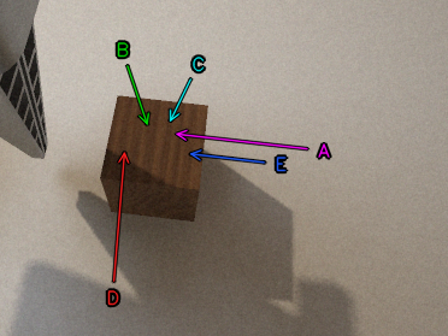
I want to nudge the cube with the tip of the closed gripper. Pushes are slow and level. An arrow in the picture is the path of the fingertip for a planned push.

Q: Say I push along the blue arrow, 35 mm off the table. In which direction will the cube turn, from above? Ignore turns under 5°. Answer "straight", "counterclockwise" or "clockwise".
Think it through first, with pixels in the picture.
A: The push goes from (264, 162) to (191, 153).
In the picture, it goes mostly left.
The center of mass is at (157, 161). Projected to the push's height, it's at (156, 145).
The push's line passes through the center of mass.
Pushing left, through the center of mass, slides it with almost no turn.
Answer: straight
